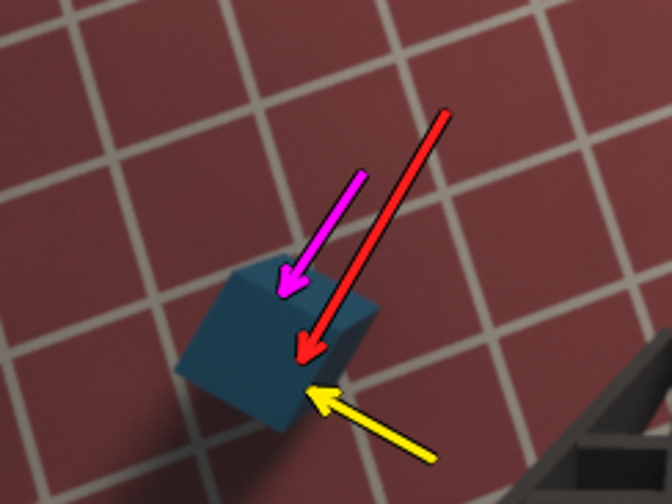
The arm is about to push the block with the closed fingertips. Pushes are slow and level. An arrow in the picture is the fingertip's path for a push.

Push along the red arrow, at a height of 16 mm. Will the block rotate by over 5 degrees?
Yes.
